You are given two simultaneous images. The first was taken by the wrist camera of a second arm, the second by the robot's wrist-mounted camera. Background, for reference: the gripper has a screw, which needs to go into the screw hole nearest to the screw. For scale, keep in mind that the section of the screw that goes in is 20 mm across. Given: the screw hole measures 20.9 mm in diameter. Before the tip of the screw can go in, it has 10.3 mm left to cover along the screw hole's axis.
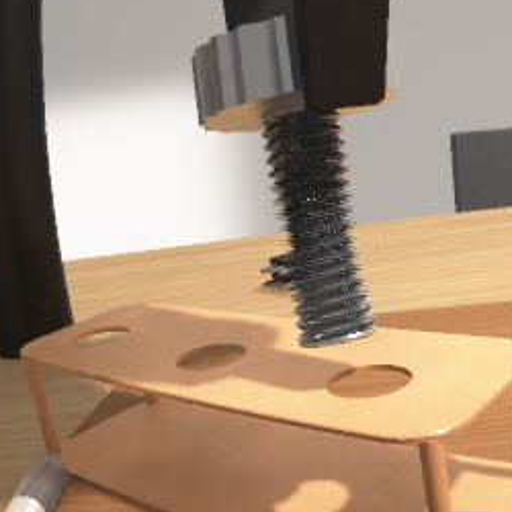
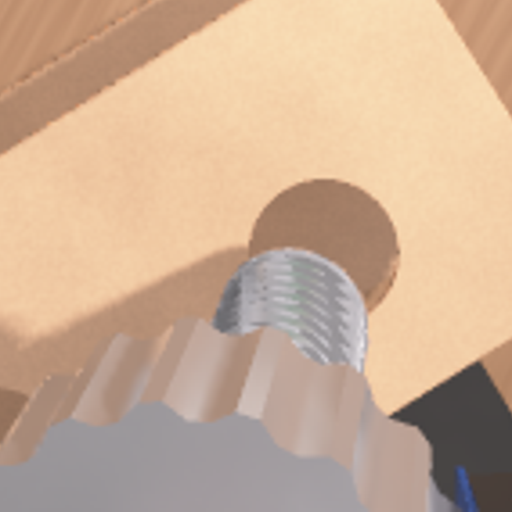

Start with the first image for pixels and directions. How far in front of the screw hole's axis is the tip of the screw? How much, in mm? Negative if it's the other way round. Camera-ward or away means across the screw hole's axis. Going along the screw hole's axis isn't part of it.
-2.8

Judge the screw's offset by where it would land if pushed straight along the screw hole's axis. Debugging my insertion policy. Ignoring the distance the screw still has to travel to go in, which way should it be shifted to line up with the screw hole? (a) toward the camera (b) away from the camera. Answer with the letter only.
a

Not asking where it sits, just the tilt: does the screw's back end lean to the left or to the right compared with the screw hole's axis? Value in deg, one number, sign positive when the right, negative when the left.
-3.6

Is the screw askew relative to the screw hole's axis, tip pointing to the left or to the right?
Right
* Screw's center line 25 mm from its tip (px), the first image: (318, 234)
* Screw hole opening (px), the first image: (369, 380)
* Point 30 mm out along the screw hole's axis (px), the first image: (353, 257)
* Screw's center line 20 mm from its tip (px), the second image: (273, 393)

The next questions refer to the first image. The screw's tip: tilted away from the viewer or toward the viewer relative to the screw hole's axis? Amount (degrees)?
10.8° toward

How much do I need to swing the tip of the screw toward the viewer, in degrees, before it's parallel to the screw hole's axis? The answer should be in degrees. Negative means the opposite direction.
-10.8
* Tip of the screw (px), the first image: (338, 339)
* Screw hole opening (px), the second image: (323, 253)
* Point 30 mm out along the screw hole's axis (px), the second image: (346, 358)
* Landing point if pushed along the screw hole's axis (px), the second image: (289, 285)
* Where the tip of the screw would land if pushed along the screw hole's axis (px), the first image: (344, 379)
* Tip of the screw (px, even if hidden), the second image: (295, 319)
